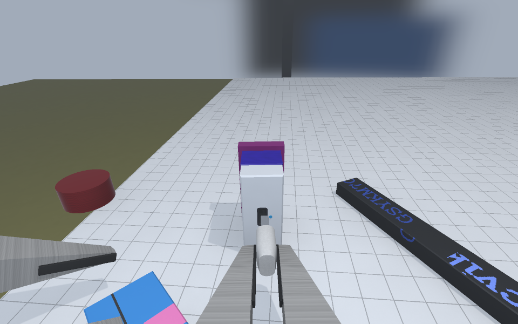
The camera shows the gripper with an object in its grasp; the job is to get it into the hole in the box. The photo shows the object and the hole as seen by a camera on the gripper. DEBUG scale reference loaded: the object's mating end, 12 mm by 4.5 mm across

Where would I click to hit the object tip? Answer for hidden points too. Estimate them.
(264, 223)

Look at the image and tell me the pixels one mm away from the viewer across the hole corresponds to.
1.3

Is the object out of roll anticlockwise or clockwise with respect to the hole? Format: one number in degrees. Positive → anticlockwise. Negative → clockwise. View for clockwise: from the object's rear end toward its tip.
+1

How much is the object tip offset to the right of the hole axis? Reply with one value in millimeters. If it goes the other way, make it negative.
+1.4

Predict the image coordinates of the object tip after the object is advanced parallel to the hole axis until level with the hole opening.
(264, 212)

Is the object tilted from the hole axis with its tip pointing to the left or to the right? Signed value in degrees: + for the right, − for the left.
-1

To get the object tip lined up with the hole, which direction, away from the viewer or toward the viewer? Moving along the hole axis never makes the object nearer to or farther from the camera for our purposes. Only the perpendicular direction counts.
away

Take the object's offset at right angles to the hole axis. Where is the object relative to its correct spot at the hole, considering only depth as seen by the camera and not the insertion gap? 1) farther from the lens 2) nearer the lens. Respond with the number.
2

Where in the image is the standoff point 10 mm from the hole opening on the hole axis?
(262, 227)

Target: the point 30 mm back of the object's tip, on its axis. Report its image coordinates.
(267, 263)

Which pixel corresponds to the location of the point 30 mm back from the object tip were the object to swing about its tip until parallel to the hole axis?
(266, 263)

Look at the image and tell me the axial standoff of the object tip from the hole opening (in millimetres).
11.2 mm

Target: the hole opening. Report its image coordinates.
(262, 216)

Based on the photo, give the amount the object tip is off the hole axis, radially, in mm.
3.9 mm
